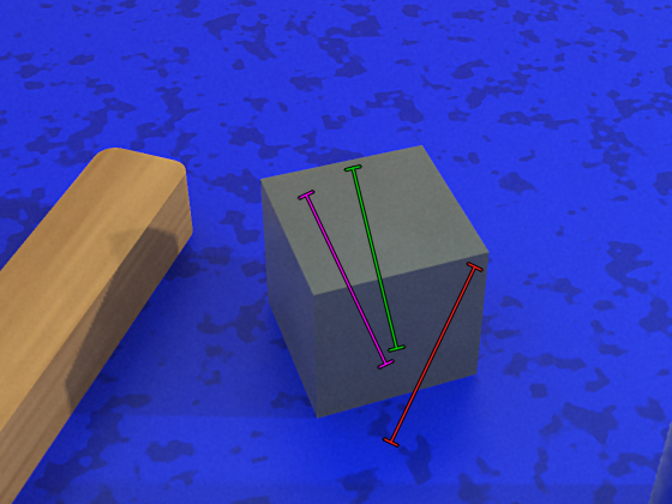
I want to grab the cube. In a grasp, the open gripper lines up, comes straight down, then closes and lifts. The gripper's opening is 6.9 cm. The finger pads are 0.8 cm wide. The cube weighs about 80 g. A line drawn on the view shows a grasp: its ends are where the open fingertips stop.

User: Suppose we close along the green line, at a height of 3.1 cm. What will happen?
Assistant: It's held firmly, and lifts cleanly.
